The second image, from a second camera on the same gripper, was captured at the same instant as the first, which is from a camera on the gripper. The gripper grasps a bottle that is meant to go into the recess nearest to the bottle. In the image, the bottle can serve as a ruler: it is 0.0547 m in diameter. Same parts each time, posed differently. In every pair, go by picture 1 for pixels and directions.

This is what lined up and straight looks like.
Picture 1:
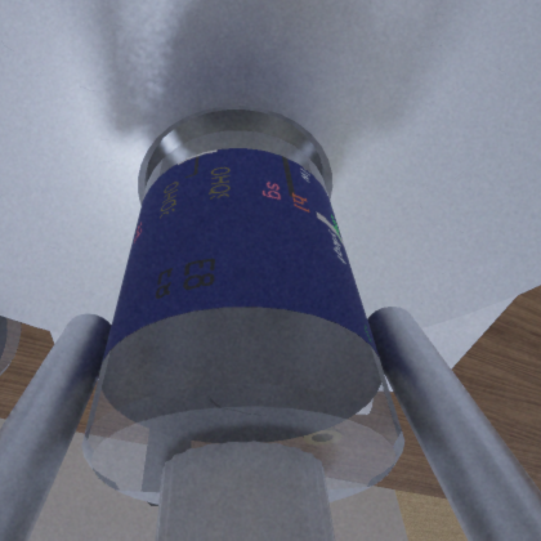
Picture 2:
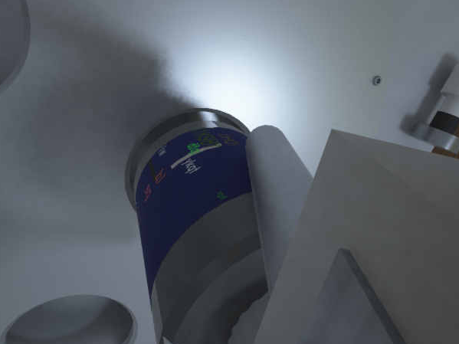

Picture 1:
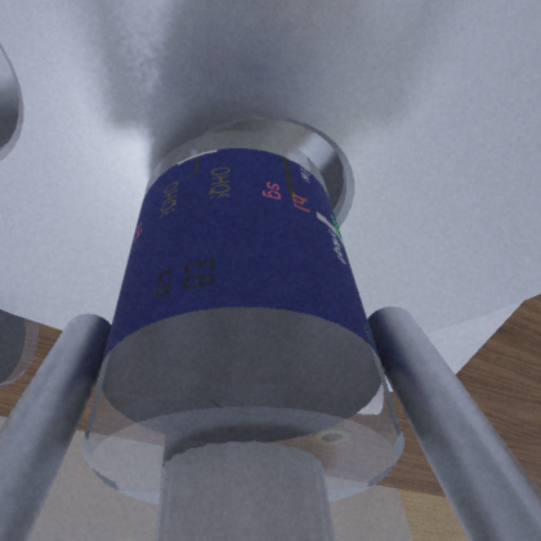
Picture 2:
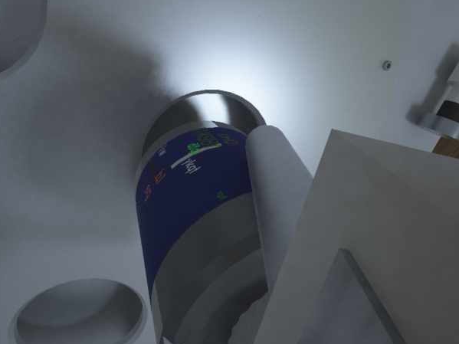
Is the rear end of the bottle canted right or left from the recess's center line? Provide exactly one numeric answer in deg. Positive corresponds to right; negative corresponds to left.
0

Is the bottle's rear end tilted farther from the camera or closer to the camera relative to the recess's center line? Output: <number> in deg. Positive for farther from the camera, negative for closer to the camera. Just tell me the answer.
0
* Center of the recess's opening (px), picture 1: (259, 202)
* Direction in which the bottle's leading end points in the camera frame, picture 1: [0.00, -0.66, 0.76]
